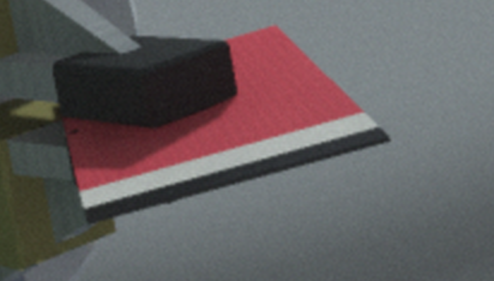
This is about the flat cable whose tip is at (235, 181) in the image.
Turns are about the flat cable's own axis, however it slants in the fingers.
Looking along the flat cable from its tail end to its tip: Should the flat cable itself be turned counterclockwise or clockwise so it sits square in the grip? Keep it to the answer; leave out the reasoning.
counterclockwise
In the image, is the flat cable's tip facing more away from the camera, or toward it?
toward
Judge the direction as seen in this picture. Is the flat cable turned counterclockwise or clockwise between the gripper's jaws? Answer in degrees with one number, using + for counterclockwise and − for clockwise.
7
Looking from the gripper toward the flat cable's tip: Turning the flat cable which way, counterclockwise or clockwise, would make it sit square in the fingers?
counterclockwise
